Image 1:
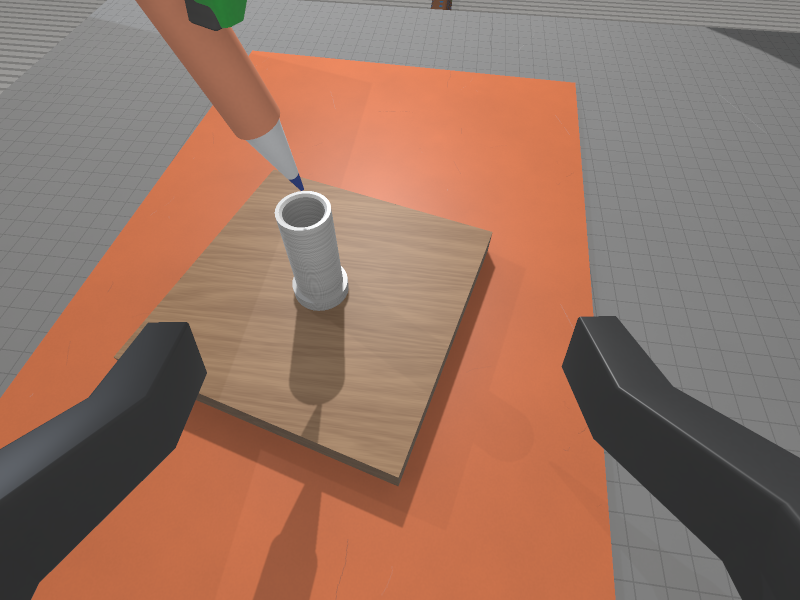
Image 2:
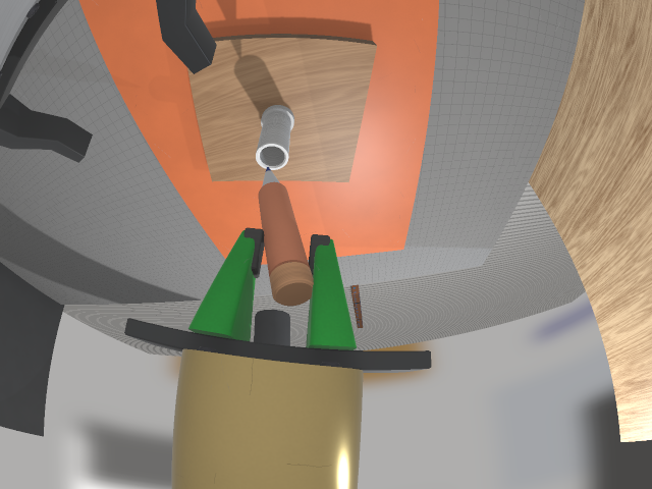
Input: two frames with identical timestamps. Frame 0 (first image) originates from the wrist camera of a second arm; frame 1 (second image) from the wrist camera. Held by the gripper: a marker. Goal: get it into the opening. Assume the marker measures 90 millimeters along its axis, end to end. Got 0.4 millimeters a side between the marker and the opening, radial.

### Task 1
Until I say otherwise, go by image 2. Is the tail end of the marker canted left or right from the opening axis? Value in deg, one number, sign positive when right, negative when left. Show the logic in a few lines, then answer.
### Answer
Leading end at [267, 168]
50 mm back along its center line: [278, 220]
If it were straight, that would be at [258, 237]
The difference has a component of 16.8 px right
At about 2.24 px/mm, that's 16.8 / 2.24 = 7.5 mm
Its tail end leans asin(7.5 / 50) = 9° that way, so its leading end points left
Final answer: +9
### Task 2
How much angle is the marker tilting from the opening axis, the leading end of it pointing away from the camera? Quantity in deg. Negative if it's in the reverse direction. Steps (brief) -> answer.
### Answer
Leading end at [267, 168]
50 mm back along its center line: [278, 220]
If it were straight, that would be at [258, 237]
The difference has a component of 16.2 px towards the camera
At about 1.38 px/mm, that's 16.2 / 1.38 = 11.7 mm
Its tail end leans asin(11.7 / 50) = 14° that way, so its leading end points away from the camera
Final answer: +14
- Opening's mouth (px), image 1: [303, 210]
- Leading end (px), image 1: [302, 189]
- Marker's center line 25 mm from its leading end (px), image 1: [265, 133]
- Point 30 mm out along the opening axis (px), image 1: [285, 138]
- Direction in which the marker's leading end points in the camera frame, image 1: [0.24, 0.44, 0.86]
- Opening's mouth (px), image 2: [272, 157]
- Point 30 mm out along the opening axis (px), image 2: [267, 191]
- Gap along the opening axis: 10.1 mm
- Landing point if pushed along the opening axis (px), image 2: [269, 157]
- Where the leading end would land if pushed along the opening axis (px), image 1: [307, 210]
